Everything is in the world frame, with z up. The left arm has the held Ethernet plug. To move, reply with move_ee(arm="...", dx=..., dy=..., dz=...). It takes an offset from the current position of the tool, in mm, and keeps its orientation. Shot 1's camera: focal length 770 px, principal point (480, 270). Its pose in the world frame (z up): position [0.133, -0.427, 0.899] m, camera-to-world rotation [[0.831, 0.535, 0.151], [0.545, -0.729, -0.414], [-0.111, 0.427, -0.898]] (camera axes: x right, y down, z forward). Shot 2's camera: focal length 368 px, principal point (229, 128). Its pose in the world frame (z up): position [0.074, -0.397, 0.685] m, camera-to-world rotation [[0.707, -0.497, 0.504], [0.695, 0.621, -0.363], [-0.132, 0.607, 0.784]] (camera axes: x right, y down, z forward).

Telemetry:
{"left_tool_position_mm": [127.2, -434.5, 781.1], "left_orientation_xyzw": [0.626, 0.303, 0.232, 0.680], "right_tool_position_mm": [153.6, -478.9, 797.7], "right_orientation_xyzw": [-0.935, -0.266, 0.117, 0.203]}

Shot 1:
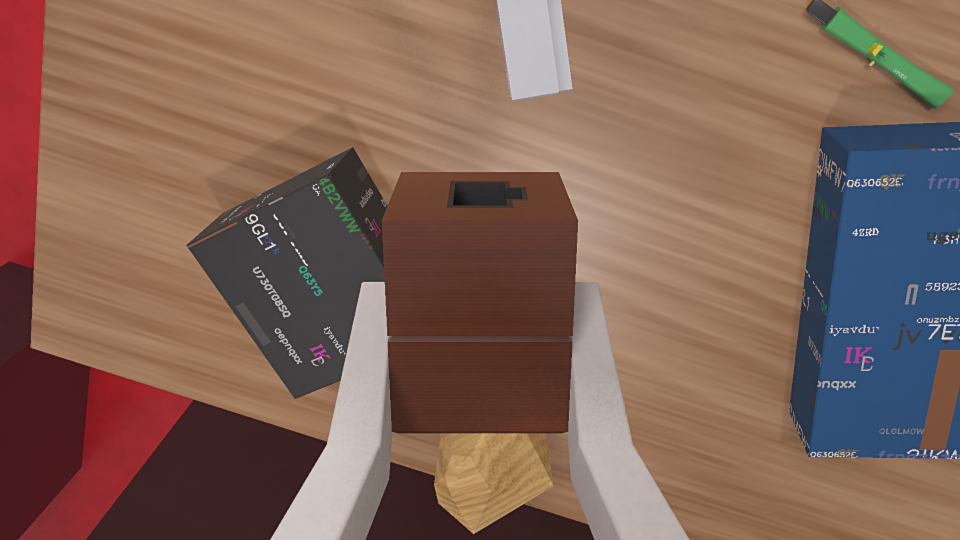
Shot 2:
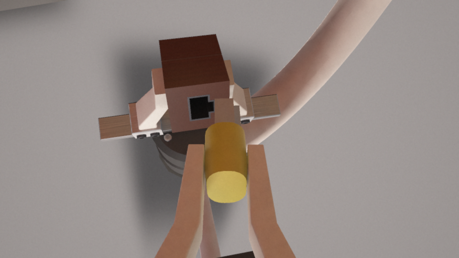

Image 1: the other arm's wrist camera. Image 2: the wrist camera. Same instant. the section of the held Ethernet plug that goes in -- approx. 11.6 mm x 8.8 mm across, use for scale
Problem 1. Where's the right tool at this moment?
[153.6, -478.9, 797.7]
